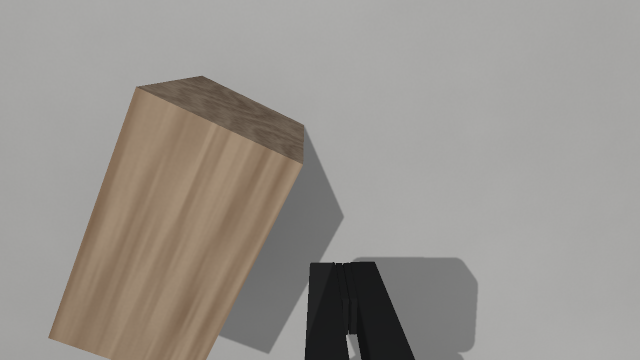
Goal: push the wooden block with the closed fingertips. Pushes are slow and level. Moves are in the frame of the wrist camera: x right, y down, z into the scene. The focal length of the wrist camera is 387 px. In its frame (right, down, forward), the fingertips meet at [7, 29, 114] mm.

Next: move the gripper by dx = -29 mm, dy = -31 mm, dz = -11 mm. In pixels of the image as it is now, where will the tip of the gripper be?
[237, 172]

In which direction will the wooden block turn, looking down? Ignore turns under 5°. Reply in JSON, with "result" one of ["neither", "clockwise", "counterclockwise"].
{"result": "counterclockwise"}

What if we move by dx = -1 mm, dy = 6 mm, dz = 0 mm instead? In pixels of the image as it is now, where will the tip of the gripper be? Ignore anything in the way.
[339, 300]

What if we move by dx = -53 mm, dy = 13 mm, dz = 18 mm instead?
[183, 304]

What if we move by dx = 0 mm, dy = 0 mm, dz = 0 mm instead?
[342, 278]
